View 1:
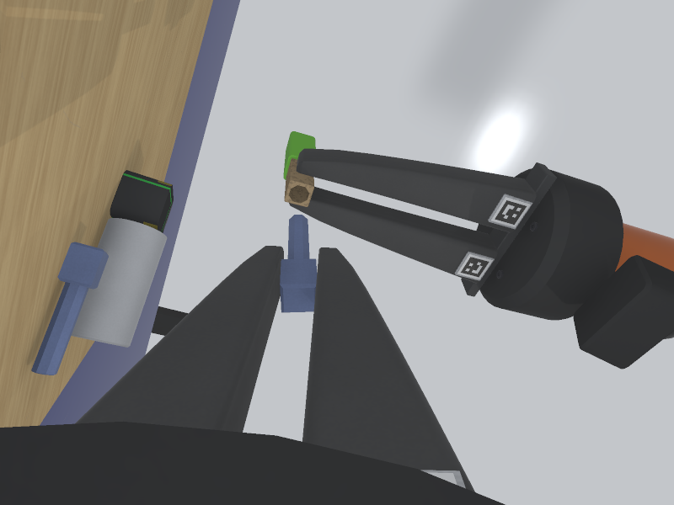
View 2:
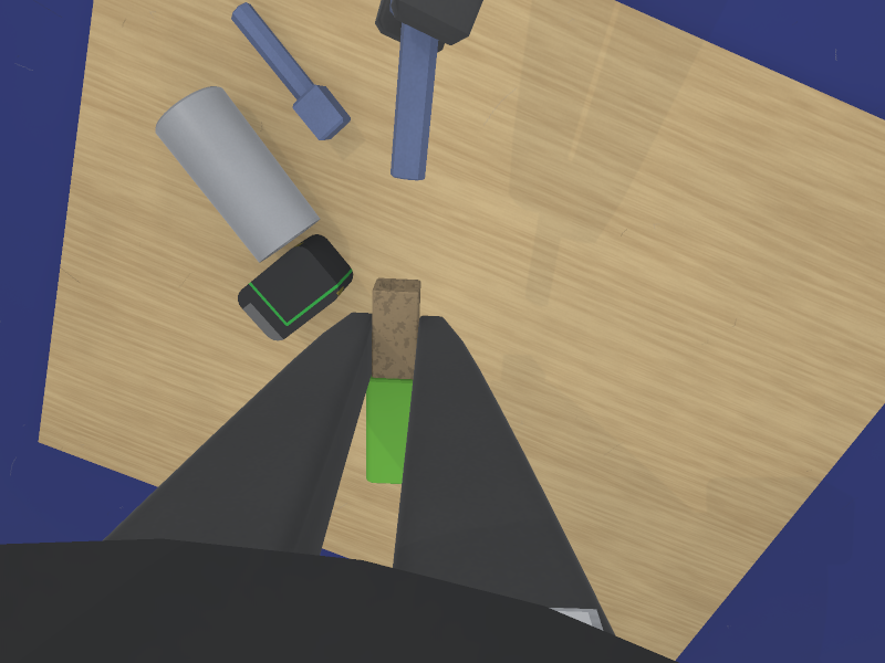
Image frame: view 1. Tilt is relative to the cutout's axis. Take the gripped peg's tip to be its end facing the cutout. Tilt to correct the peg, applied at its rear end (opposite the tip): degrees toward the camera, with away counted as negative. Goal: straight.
-3°
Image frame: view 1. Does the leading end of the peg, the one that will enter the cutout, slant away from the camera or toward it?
away
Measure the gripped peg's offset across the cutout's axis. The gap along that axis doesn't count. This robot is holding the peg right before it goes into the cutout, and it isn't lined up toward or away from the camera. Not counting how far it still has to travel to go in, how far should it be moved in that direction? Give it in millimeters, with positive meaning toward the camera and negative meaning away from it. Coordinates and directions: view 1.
-2.0 mm
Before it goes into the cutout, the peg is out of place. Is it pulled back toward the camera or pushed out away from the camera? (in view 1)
Pulled back
